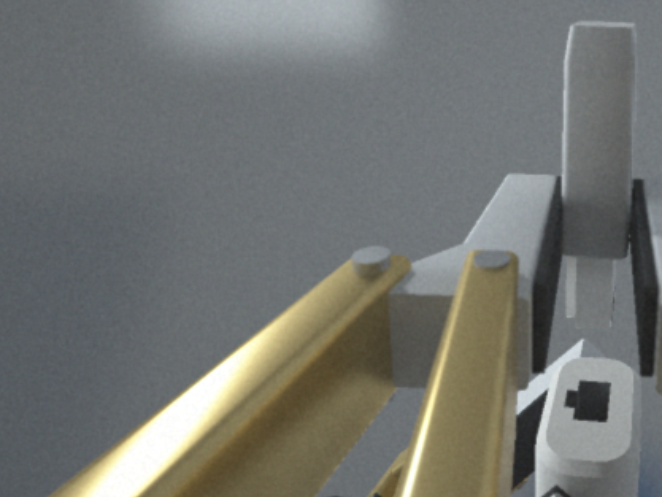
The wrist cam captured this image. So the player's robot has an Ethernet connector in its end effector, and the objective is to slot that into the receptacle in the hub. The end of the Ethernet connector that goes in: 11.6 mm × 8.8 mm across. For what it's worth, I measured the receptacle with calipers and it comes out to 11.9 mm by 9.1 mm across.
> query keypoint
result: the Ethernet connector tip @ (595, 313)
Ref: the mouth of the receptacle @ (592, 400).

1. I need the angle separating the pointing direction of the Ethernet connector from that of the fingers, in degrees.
93 degrees

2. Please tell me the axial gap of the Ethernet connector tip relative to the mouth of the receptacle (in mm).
21.5 mm

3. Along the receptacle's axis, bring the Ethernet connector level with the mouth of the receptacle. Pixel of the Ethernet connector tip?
(592, 408)

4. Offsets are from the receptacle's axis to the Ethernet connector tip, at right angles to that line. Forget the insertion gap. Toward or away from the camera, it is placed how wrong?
Too much toward the camera

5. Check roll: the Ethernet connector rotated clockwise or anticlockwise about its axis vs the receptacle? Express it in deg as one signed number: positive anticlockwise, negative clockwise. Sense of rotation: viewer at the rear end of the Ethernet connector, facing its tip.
-1

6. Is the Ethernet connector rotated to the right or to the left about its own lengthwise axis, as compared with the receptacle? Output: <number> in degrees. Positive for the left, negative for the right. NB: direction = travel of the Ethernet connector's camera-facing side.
1

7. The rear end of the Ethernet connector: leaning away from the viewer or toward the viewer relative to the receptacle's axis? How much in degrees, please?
away, 3 degrees

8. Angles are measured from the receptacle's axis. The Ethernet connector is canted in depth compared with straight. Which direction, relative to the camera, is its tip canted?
Toward the camera
